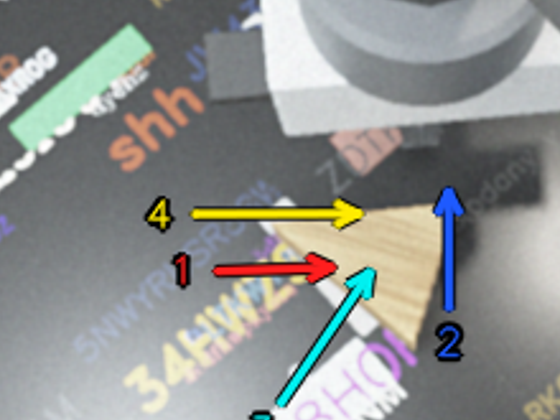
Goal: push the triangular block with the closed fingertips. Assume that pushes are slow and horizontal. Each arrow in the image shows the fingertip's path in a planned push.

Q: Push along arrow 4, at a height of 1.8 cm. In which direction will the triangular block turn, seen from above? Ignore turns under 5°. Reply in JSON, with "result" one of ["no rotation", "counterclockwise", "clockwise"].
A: {"result": "no rotation"}
